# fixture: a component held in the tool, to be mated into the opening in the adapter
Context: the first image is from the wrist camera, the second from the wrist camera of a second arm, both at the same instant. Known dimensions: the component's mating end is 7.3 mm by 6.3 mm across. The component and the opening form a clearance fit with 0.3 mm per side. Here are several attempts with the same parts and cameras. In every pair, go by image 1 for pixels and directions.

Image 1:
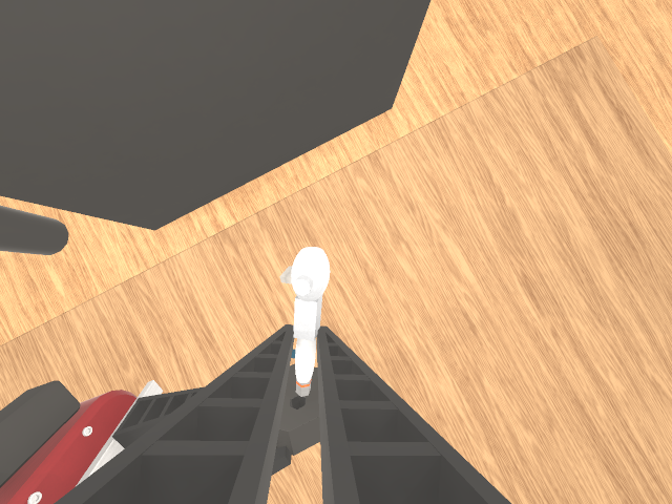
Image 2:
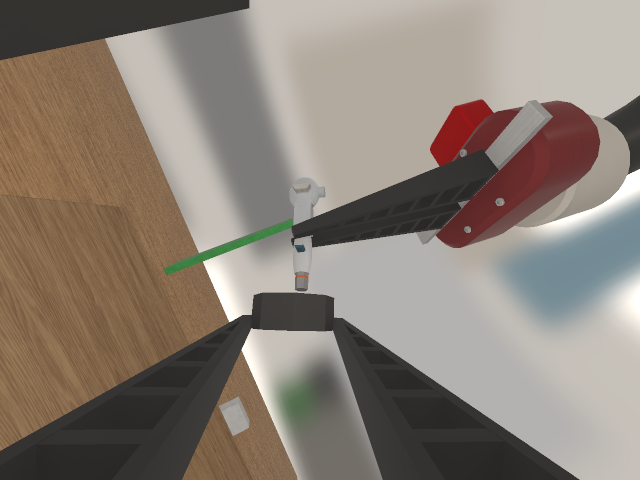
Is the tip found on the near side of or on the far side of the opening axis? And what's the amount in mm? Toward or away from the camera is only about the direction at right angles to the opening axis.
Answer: far side, 1.5 mm
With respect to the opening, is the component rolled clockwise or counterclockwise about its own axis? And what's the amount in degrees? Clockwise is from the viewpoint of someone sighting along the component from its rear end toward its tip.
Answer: clockwise, 14 deg

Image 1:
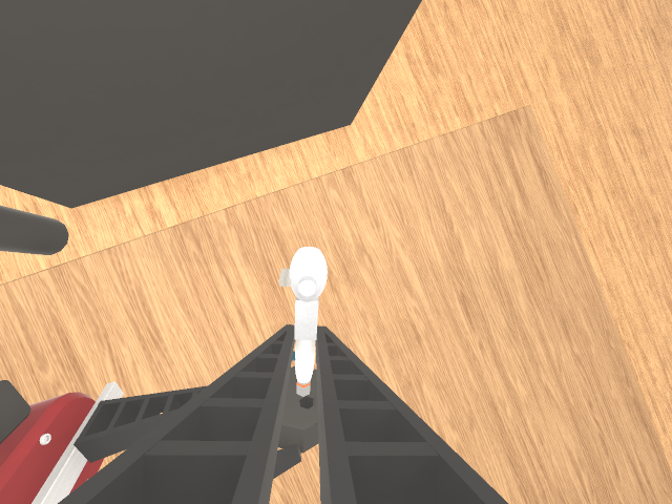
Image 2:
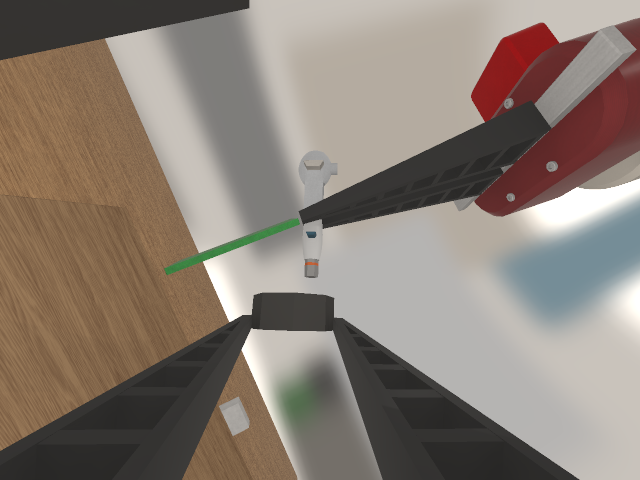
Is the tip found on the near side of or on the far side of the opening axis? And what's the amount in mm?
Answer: near side, 2.9 mm
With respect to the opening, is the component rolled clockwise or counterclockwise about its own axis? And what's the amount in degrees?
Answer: clockwise, 10 deg

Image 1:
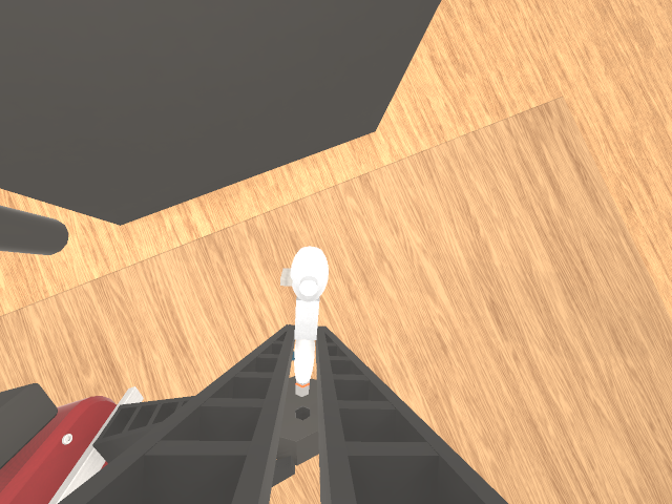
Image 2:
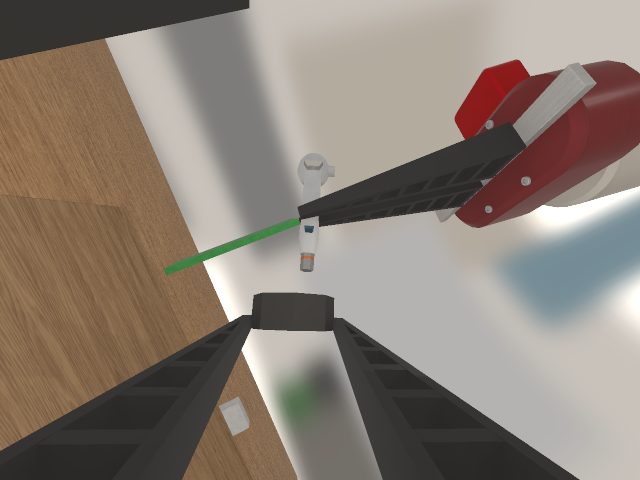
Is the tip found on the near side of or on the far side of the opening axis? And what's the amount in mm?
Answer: near side, 0.1 mm
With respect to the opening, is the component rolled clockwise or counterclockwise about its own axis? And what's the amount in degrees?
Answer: clockwise, 4 deg

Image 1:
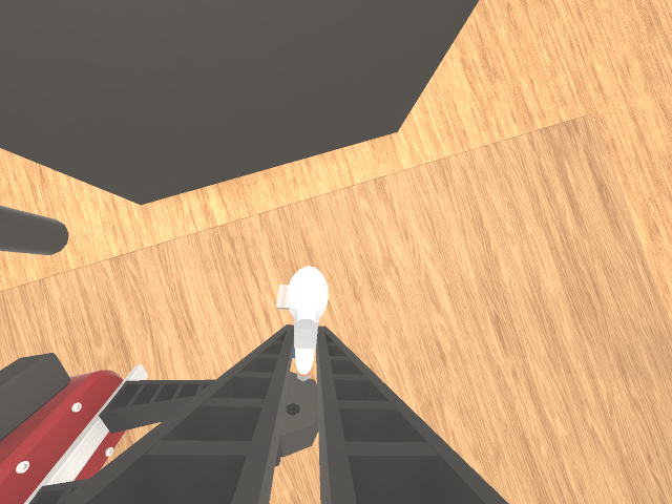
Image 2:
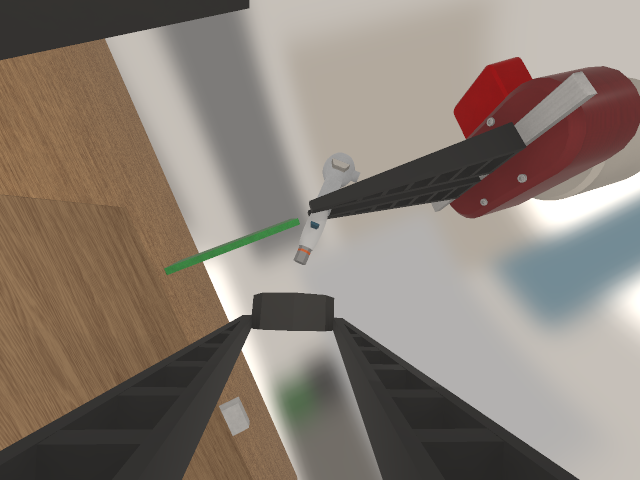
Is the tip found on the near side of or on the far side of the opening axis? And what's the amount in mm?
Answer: far side, 3.8 mm
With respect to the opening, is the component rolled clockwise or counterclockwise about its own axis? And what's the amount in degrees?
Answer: 0 deg

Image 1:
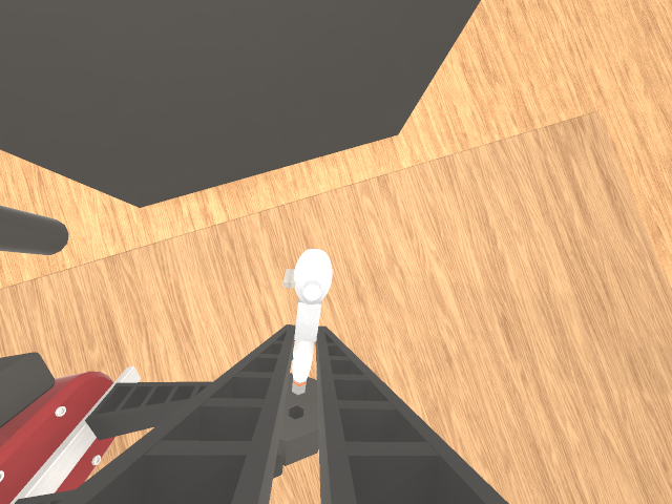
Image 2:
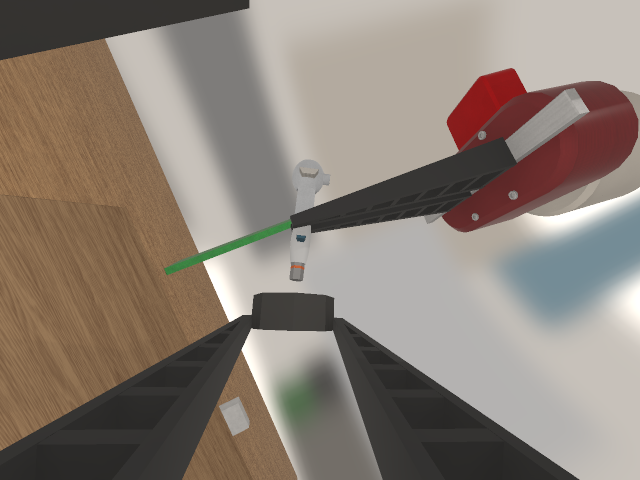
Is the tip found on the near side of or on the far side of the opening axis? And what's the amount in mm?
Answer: far side, 5.3 mm
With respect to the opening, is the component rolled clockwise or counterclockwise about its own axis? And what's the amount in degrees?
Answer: 0 deg
